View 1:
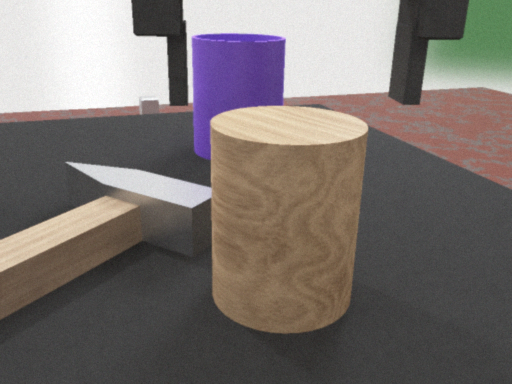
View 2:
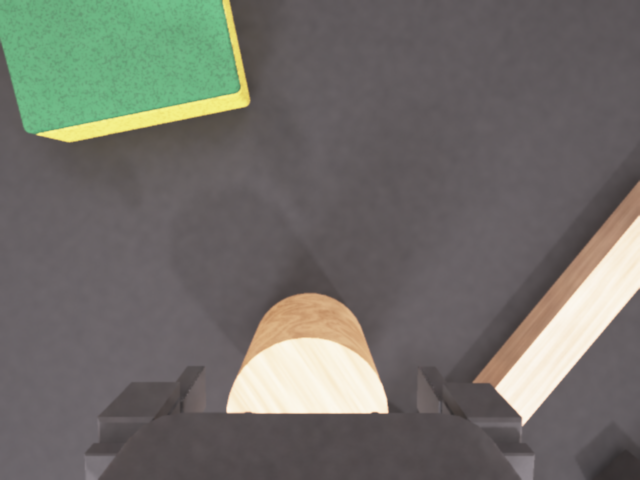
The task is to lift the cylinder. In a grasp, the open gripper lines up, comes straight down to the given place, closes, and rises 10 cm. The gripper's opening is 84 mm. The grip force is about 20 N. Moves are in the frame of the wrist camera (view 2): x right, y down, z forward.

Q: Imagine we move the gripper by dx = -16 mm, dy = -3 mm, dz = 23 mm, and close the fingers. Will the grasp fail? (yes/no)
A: yes
